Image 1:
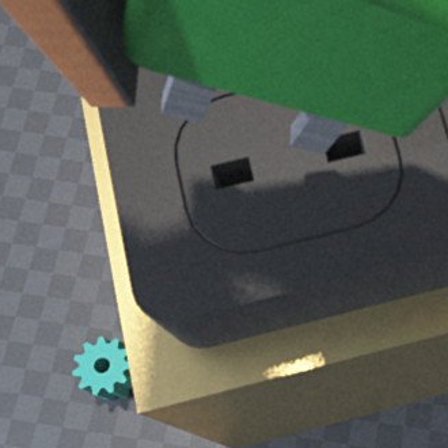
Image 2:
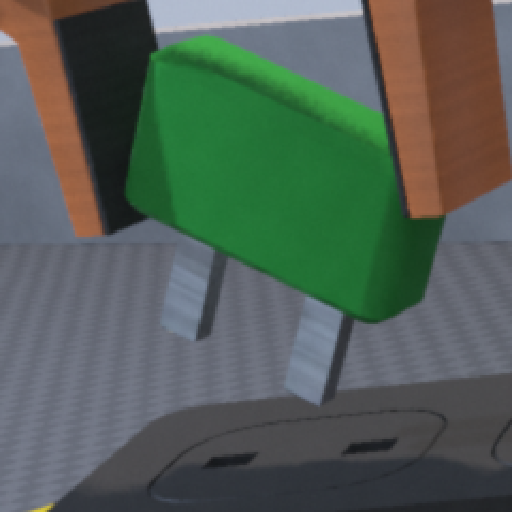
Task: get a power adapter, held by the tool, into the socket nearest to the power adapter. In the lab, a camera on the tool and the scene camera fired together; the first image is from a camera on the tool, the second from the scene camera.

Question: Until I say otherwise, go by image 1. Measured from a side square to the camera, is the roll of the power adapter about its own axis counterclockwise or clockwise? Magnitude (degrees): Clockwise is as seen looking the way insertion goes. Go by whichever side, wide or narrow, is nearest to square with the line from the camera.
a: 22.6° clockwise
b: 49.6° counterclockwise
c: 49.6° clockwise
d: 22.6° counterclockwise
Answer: d

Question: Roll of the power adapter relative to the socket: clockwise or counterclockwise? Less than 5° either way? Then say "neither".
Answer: clockwise

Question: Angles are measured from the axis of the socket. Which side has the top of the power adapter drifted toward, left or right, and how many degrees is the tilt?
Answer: Right, 26.1°

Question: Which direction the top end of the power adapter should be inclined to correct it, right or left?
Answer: It should be inclined to the left.

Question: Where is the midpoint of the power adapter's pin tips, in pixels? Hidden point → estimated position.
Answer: (246, 126)

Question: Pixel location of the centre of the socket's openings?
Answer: (288, 159)

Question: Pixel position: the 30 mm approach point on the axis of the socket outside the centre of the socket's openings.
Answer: (258, 64)

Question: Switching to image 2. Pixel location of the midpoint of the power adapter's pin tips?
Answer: (246, 364)

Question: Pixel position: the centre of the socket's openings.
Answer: (299, 453)

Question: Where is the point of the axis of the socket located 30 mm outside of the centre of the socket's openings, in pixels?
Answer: (256, 259)

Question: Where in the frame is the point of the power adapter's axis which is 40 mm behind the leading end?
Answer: (303, 116)

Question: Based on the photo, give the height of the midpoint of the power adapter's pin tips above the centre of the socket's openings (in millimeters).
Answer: 15 mm

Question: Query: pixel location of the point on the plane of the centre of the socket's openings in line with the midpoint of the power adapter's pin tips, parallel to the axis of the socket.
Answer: (266, 457)

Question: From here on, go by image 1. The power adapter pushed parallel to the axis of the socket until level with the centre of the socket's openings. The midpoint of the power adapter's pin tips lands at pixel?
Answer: (262, 165)
